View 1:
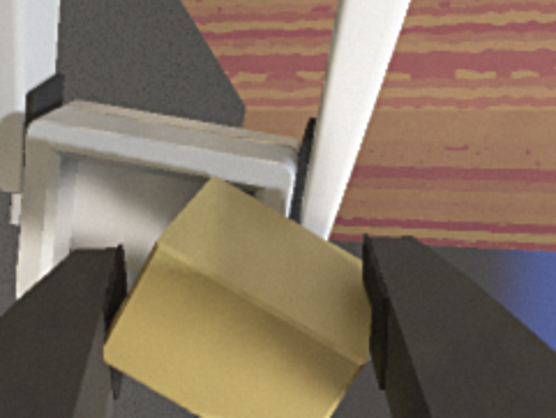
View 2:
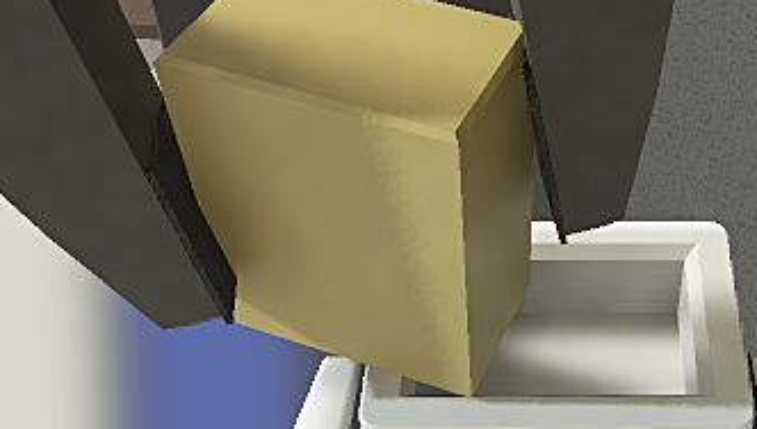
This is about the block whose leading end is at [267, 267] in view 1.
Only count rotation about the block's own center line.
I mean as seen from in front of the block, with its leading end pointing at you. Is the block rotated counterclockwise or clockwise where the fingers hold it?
counterclockwise

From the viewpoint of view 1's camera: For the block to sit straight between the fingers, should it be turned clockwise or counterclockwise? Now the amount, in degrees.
counterclockwise, 31°

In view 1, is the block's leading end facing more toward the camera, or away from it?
away

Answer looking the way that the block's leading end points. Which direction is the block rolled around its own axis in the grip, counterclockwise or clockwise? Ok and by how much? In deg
clockwise, 31°

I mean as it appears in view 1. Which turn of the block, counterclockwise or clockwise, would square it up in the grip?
counterclockwise
